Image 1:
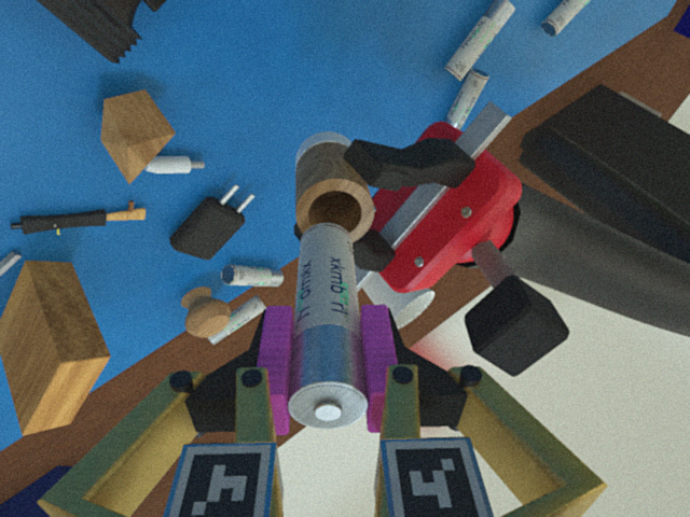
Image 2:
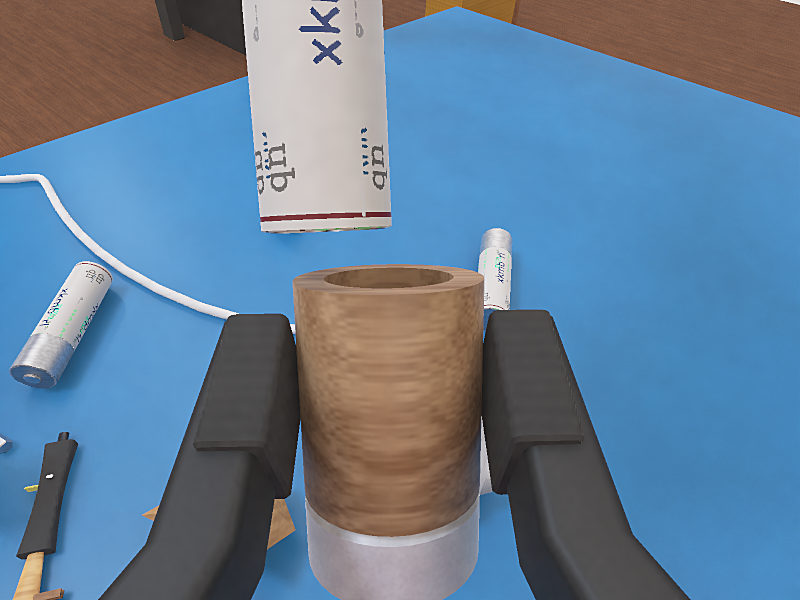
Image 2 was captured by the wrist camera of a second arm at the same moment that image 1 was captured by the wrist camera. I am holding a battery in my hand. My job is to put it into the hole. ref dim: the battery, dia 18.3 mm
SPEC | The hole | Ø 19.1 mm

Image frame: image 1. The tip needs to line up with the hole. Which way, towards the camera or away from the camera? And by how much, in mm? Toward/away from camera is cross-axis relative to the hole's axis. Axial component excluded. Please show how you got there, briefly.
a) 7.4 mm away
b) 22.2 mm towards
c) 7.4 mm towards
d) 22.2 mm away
Image 1: tip at [326, 244], hole at [335, 214]
Image 2: tip at [327, 231], hole at [388, 276]
Let g be the gap along the axis, d the offset away from image 1's camera, and s the offset to the right in image 1
s ≈ -4.5 mm
In image 1 it looks 9.8 mm out along the axis: 0.52 g + 0.86 d + 0.03 s = 9.8
In image 2 it looks 6.6 mm out along the axis: 0.99 g - 0.1 d - 0.12 s = 6.6
Solving: g = 6.9 mm, d = 7.4 mm
=> c
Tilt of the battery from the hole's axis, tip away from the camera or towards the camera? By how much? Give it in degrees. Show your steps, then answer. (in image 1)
Tip at [326, 244]
50 mm back along its center line: [327, 355]
If it were straight, that would be at [338, 356]
The difference has a component of 1.4 px towards the camera
At about 2.56 px/mm, that's 1.4 / 2.56 = 0.5 mm
Its tail end leans asin(0.5 / 50) = 1° that way, so its tip points away from the camera
=> away, 1°
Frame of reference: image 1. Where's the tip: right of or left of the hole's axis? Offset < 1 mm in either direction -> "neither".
left
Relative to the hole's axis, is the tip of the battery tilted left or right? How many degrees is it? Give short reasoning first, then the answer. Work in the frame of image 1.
Tip at [326, 244]
50 mm back along its center line: [327, 355]
If it were straight, that would be at [338, 356]
The difference has a component of 10.8 px left
At about 3.92 px/mm, that's 10.8 / 3.92 = 2.8 mm
Its tail end leans asin(2.8 / 50) = 3° that way, so its tip points right
=> right, 3°
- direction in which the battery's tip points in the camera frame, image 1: [-0.03, -0.60, 0.80]
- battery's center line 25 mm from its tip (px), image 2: [315, 43]
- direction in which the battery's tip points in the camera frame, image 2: [0.04, 0.99, 0.16]
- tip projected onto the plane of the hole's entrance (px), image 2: [329, 278]
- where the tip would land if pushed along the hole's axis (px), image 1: [325, 233]
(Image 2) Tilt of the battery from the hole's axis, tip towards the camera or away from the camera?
towards
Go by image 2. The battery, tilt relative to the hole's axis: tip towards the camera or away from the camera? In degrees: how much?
towards, 3°
